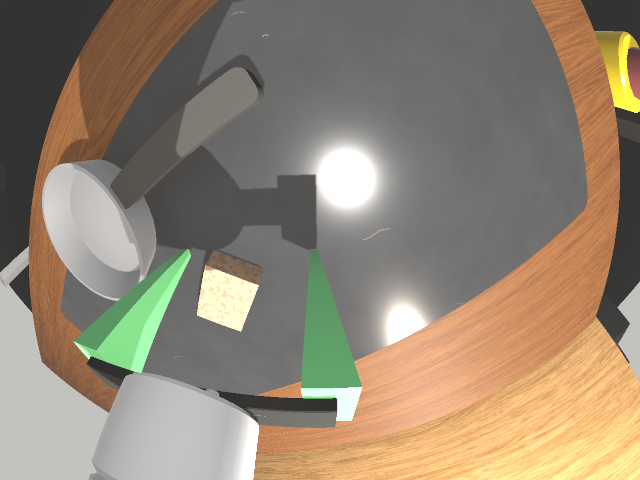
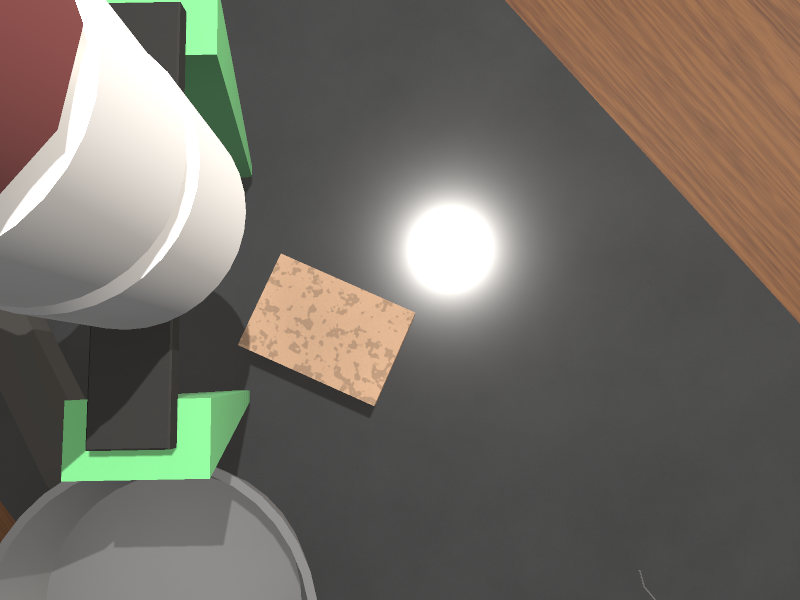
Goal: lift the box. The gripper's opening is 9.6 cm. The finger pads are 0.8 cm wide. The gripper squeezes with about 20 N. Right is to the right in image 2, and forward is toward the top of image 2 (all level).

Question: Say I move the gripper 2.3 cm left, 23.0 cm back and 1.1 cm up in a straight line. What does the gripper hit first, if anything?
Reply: The pan
